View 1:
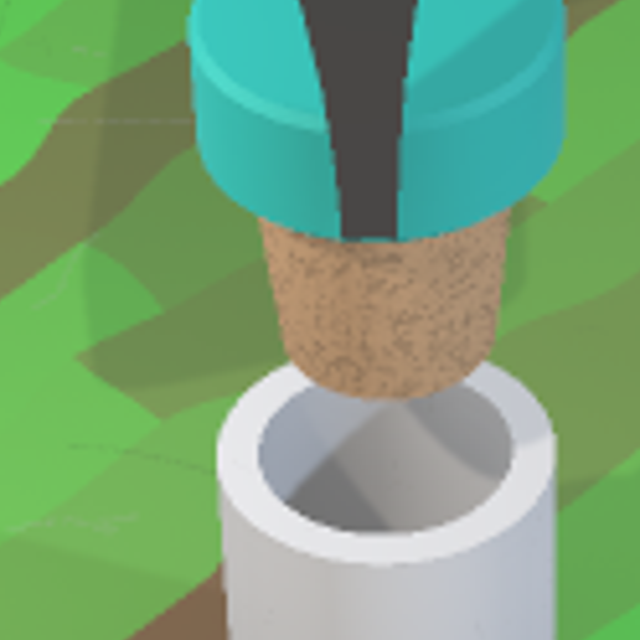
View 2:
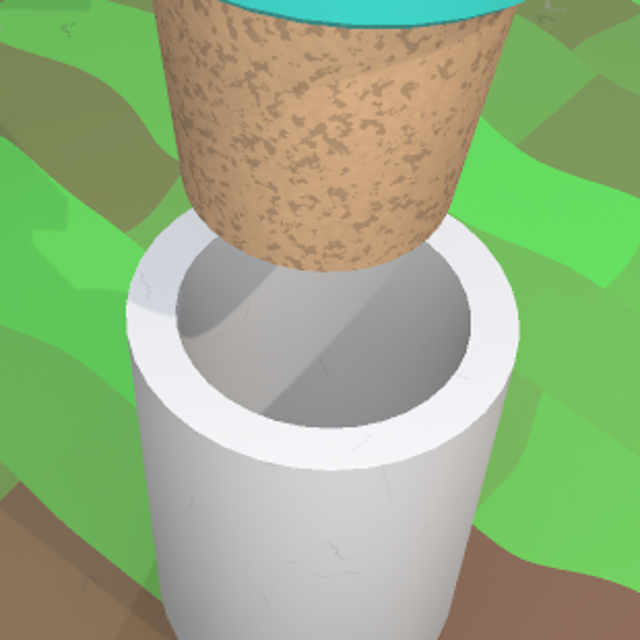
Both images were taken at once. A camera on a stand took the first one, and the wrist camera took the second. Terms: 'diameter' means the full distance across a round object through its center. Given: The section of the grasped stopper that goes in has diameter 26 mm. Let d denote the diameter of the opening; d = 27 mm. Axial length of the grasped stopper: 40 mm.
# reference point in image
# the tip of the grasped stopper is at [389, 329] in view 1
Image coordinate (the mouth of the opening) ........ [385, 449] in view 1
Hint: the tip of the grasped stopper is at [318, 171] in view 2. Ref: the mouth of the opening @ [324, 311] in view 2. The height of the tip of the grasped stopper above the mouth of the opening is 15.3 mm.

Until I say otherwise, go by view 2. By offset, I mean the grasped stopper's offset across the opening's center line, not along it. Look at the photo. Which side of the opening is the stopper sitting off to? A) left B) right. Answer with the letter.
A
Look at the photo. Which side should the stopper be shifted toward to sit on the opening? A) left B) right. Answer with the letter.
B
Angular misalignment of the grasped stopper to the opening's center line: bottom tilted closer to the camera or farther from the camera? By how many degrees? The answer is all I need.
0.3° farther
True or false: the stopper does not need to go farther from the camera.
True
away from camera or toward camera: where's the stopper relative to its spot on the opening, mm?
away from camera, 0.7 mm
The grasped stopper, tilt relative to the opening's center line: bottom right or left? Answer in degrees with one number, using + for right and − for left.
-1.2
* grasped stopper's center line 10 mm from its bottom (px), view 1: [386, 254]
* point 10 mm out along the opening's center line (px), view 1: [383, 376]
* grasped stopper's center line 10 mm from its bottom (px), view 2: [327, 65]
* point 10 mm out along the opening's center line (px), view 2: [330, 228]
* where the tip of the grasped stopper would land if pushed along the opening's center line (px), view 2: [311, 304]
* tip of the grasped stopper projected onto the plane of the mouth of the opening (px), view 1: [393, 442]
